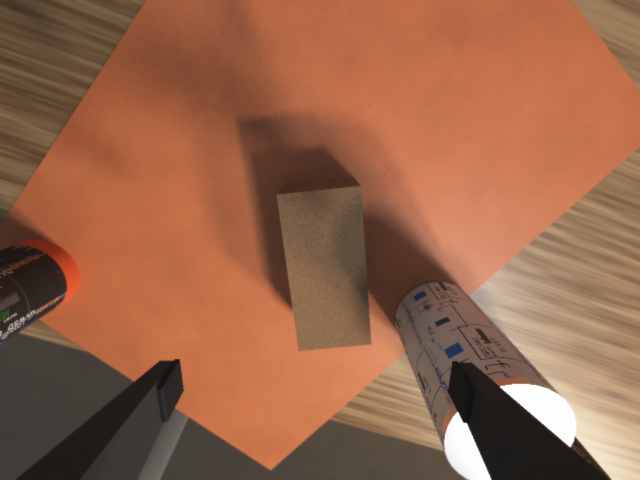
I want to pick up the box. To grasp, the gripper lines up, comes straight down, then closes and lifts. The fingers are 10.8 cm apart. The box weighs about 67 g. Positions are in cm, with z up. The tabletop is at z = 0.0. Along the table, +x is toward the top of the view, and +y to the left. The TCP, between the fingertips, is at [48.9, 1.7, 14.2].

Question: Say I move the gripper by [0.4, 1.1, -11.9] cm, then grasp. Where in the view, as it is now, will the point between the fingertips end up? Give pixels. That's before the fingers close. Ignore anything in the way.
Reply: [302, 260]

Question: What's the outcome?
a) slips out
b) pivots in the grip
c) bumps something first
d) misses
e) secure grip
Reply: e
